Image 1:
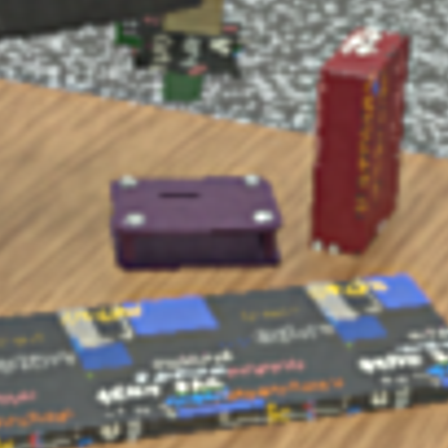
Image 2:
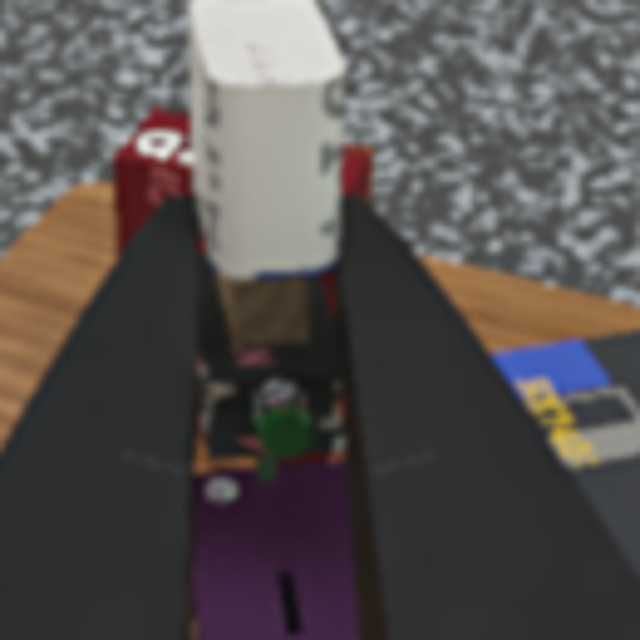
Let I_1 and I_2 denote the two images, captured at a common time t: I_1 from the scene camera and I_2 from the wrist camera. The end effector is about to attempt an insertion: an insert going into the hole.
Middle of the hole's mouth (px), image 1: (178, 195)
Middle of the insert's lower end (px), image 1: (180, 100)
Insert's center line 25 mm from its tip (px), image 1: (191, 18)
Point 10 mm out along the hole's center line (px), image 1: (179, 164)
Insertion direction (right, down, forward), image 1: [-0.03, 0.88, 0.48]
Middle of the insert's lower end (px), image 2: (261, 454)
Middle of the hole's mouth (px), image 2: (289, 601)
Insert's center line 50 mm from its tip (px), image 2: (262, 109)
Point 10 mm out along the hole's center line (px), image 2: (291, 552)
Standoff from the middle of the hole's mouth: 28.0 mm
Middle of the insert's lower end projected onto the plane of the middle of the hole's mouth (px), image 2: (259, 601)
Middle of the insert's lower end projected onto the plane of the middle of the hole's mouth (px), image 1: (178, 189)
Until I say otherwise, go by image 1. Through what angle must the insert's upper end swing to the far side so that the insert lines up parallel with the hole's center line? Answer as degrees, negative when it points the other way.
-1
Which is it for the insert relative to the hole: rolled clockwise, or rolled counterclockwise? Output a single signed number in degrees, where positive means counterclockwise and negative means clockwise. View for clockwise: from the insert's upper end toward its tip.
1
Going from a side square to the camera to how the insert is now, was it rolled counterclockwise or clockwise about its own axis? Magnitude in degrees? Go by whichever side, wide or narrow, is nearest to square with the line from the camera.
Unclear from this view: probably between 20 degrees clockwise and 30 degrees counterclockwise. A closer look or another angle would help.
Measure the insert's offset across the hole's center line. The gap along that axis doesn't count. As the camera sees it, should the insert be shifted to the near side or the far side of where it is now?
the near side
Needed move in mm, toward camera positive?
4.3 mm
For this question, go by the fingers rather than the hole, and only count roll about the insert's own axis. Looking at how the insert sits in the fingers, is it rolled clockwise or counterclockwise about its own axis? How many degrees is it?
Counterclockwise, 6 degrees
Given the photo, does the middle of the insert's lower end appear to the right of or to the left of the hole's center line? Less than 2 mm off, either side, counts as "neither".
neither
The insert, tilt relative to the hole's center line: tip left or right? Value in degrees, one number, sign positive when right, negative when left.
-6
